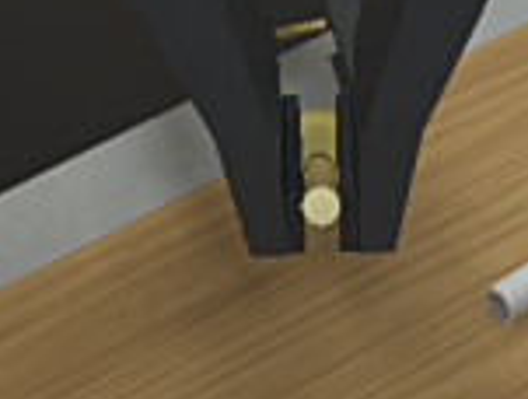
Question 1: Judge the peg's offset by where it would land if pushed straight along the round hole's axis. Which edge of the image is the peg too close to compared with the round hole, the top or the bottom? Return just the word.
top

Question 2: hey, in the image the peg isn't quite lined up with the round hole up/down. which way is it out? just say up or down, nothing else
up
